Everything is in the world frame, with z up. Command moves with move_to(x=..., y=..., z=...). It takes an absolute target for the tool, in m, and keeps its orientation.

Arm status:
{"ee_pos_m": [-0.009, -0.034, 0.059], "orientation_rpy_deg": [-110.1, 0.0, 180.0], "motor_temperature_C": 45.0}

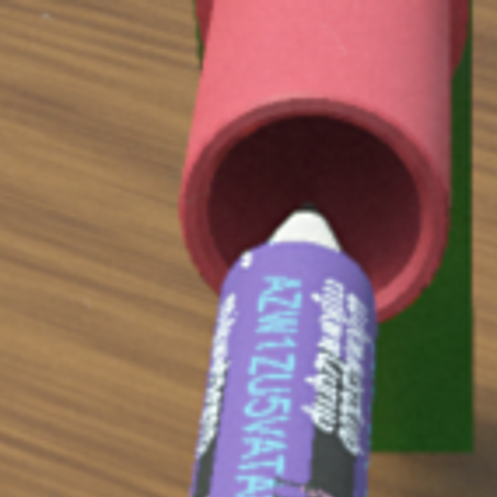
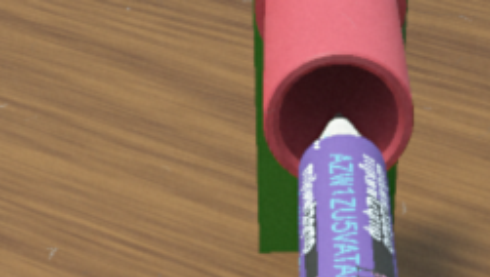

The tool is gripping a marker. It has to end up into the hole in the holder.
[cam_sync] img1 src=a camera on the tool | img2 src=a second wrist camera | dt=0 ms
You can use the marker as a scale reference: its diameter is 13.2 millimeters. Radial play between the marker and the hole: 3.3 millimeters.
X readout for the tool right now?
-0.009
